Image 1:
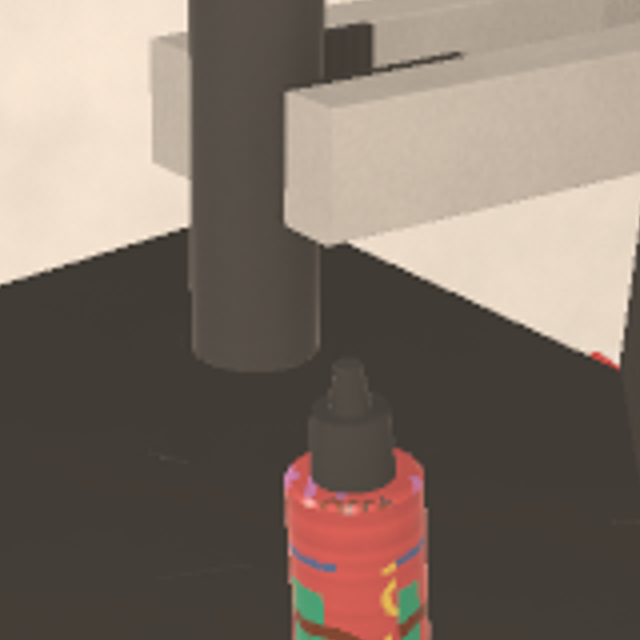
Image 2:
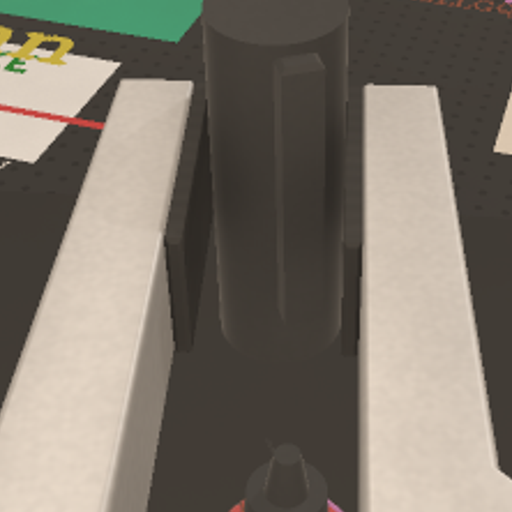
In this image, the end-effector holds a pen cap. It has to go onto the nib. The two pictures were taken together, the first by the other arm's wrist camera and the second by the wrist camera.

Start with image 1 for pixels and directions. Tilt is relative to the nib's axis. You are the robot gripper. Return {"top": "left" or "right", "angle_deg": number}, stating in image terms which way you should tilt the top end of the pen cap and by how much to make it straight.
{"top": "left", "angle_deg": 4.1}
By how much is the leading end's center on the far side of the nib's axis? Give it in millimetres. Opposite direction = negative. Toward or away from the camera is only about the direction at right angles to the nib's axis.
-8.5
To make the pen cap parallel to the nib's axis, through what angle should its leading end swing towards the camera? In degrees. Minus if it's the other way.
-1.5
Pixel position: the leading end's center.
(255, 346)
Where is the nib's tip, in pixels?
(347, 363)
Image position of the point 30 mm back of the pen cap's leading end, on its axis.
(256, 60)
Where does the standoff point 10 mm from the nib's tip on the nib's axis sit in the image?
(343, 277)
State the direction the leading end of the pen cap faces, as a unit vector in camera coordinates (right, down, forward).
[-0.02, 0.93, 0.37]
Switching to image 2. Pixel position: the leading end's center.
(281, 320)
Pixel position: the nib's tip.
(287, 454)
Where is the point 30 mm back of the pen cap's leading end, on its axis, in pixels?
(277, 91)
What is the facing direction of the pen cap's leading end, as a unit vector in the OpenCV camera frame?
[-0.02, 0.79, 0.61]
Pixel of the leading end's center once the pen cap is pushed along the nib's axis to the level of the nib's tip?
(280, 366)
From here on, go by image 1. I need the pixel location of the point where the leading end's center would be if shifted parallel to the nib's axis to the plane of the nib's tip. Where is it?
(259, 405)
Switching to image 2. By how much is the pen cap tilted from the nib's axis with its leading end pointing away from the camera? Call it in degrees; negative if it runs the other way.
4.1
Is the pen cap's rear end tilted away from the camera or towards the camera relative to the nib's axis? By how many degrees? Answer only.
Towards, 4.1°
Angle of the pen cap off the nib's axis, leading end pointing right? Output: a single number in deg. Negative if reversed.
1.3
